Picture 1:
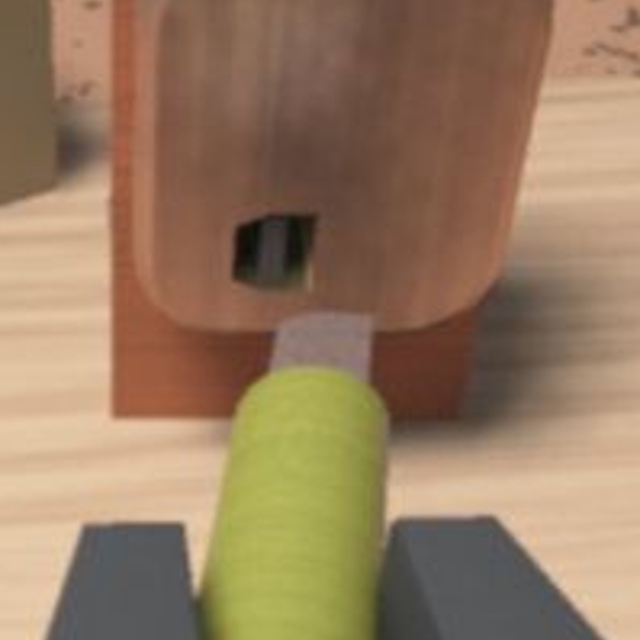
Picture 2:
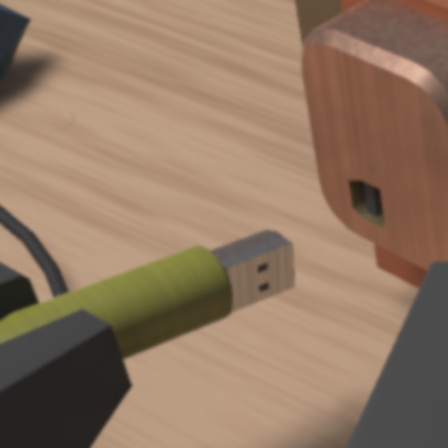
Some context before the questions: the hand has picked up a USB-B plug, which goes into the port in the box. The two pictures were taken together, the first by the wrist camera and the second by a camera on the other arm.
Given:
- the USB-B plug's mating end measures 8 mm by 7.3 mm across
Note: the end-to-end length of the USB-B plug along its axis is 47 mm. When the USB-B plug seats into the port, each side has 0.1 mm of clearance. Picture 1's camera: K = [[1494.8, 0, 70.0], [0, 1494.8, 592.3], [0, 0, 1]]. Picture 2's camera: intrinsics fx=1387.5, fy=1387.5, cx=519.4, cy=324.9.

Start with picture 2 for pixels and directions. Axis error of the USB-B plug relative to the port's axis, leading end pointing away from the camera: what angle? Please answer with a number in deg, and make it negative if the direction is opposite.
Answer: -1
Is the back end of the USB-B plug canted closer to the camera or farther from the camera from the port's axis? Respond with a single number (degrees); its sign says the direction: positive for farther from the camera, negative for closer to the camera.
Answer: 1
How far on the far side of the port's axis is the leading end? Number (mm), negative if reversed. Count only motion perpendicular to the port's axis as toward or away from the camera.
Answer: -4.0
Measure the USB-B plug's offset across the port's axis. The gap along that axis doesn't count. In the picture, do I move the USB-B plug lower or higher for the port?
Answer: Move it lower in the picture.
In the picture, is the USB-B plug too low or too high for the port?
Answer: It's too high in the picture.
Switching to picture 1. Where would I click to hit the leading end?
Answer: (321, 355)
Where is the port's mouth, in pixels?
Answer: (273, 253)
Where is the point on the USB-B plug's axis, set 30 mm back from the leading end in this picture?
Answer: (293, 567)
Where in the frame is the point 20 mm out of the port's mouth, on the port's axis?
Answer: (288, 382)
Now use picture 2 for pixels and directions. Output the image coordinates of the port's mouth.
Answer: (366, 201)
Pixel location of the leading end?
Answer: (281, 254)
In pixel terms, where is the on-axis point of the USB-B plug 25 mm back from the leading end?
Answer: (135, 311)
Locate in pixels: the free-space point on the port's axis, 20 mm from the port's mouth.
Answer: (278, 263)
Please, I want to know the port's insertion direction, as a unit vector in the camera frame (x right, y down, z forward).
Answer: [0.63, -0.53, 0.57]
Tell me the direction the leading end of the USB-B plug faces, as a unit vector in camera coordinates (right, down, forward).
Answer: [0.75, -0.36, 0.56]
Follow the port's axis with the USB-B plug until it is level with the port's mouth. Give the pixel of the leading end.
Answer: (374, 190)
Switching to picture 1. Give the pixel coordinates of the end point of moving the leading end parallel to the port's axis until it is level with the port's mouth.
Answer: (301, 221)
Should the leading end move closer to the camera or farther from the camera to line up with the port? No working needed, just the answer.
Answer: Farther
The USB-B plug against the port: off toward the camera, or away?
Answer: toward the camera
